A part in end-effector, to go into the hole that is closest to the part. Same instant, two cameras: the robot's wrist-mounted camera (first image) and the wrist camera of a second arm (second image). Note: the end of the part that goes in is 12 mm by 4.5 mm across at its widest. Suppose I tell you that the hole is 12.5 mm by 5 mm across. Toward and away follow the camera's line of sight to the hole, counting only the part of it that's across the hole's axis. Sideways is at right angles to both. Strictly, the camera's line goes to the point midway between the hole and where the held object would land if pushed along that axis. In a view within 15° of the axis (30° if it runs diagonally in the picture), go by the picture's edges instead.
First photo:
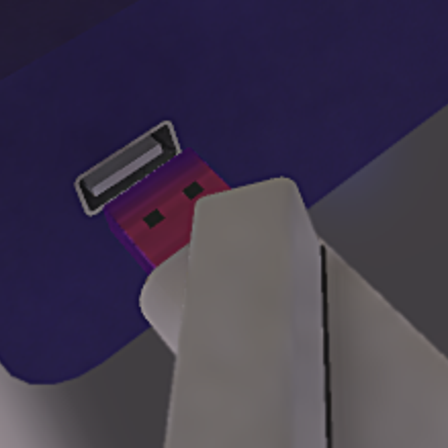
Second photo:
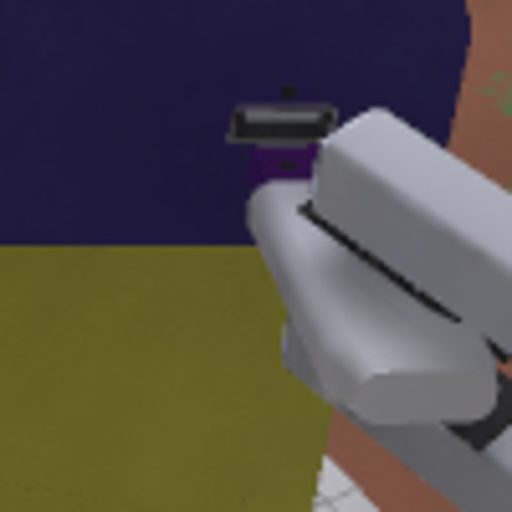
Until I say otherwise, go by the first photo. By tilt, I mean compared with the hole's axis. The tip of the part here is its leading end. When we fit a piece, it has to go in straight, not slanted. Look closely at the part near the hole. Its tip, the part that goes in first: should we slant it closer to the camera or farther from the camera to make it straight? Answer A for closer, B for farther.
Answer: B
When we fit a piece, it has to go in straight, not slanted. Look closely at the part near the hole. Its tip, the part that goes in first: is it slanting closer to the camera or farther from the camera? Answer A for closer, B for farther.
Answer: A
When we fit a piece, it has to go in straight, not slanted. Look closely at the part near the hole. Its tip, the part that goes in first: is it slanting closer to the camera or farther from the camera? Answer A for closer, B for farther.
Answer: A
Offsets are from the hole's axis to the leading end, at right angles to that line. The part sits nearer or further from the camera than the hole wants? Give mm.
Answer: Nearer, 1 mm.
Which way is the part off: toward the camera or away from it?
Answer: Toward the camera, 1 mm.
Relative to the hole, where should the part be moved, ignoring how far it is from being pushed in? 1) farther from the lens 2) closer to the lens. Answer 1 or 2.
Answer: 1
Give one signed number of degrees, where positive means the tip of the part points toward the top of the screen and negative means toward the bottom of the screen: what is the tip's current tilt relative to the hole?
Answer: 3.5
